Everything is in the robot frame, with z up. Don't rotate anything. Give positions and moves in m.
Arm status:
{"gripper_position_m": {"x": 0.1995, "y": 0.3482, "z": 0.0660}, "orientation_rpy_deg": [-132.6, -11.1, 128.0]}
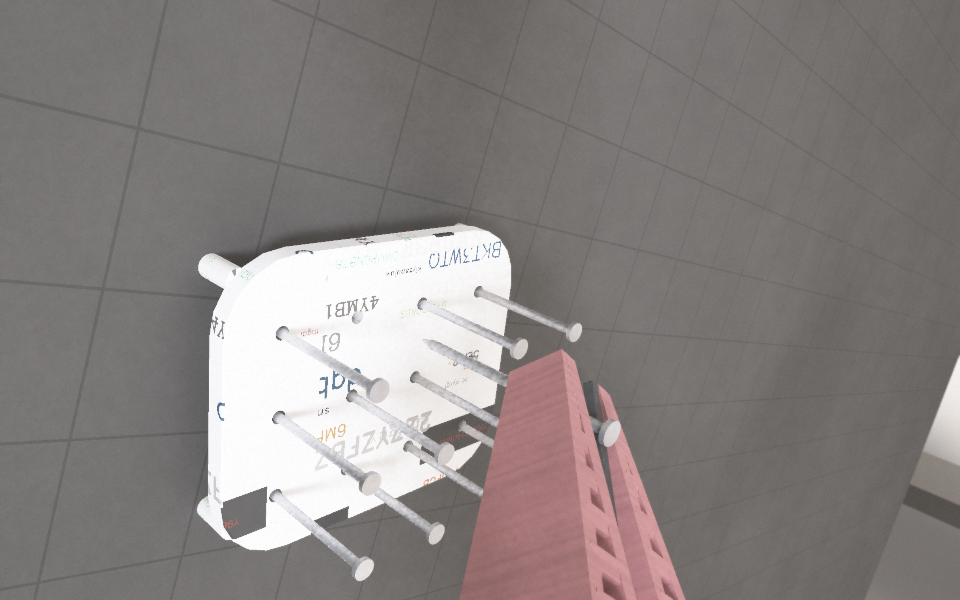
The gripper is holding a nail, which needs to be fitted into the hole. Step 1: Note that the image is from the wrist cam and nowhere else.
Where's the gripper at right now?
{"x": 0.1995, "y": 0.3482, "z": 0.0660}
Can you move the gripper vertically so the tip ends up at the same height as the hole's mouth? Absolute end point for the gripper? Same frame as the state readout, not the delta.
{"x": 0.1995, "y": 0.3482, "z": 0.0466}
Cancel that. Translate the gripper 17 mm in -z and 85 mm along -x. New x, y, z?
{"x": 0.1145, "y": 0.3482, "z": 0.0490}
